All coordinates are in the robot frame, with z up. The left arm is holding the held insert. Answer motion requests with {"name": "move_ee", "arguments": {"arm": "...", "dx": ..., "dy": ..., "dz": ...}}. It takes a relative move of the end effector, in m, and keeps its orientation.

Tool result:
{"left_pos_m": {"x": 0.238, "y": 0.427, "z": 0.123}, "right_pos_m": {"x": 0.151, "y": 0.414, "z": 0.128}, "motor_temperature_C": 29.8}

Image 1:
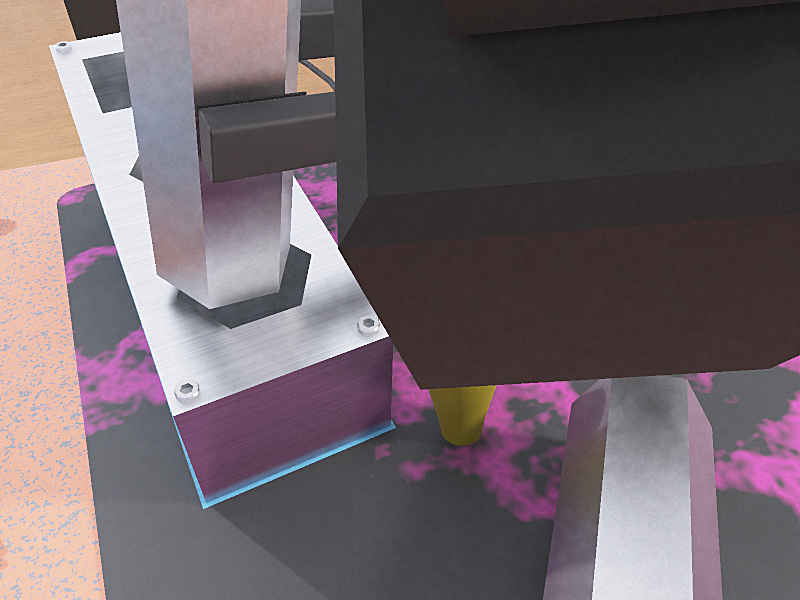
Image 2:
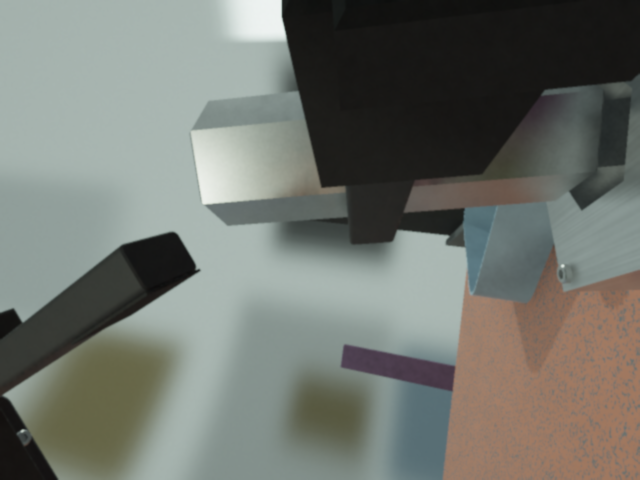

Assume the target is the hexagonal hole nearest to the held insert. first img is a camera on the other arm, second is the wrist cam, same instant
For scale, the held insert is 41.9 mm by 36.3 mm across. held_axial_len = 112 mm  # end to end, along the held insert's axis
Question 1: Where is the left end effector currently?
{"x": 0.238, "y": 0.427, "z": 0.123}
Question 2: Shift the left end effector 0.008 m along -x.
{"name": "move_ee", "arguments": {"arm": "left", "dx": -0.008, "dy": 0.000, "dz": 0.000}}
